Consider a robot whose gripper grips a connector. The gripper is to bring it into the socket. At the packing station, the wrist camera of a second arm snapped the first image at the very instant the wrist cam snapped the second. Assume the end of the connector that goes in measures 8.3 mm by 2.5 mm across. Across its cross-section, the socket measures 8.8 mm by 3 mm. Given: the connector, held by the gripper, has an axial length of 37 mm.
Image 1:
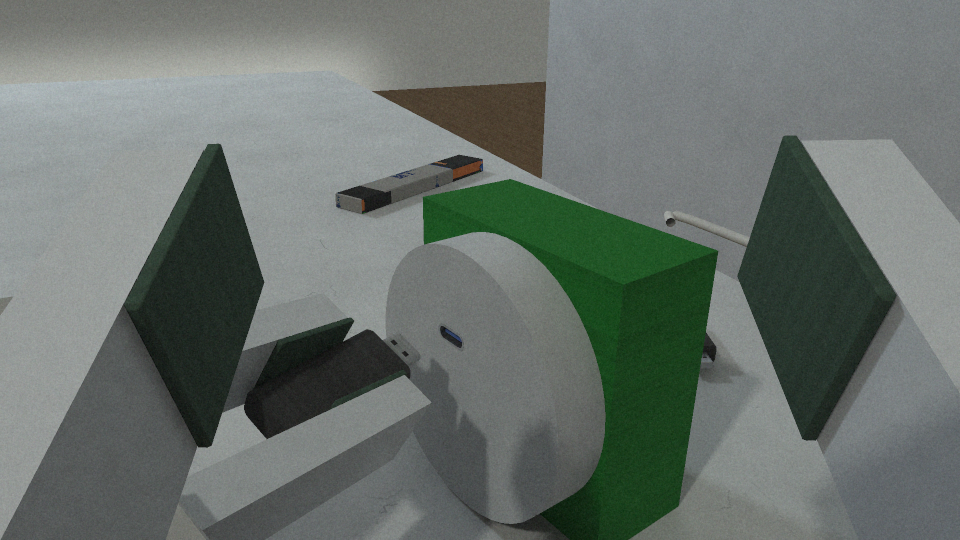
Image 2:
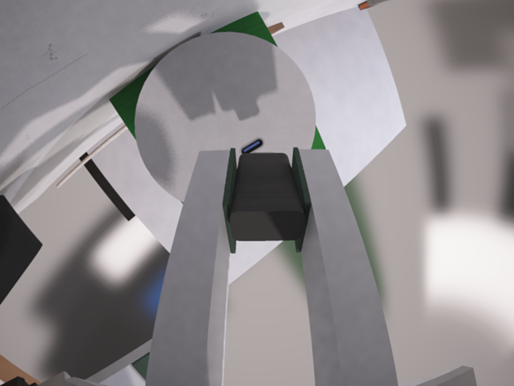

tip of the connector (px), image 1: [408, 345]
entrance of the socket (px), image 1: [451, 336]
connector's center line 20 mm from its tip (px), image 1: [340, 385]
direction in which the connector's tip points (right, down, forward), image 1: [0.60, -0.32, 0.73]
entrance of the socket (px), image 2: [252, 147]
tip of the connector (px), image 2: [263, 155]
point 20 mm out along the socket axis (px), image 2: [267, 161]
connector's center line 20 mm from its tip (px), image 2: [264, 184]
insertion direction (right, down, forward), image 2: [-0.24, -0.38, 0.89]
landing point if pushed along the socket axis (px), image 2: [255, 148]
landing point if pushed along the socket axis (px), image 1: [449, 331]
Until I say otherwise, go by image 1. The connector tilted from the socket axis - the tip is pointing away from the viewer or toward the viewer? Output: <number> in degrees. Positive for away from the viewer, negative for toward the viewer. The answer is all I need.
13
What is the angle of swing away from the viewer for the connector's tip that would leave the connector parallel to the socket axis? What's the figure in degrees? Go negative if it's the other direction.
-13
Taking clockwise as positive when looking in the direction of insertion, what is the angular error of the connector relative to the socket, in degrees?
27°
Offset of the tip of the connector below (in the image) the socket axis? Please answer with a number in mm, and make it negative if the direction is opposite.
-1.2
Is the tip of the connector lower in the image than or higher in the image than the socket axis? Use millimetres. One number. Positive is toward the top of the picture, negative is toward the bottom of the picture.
1.2
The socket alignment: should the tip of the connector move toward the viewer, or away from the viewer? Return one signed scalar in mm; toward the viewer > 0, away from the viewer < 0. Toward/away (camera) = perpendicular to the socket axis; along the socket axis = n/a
0.1
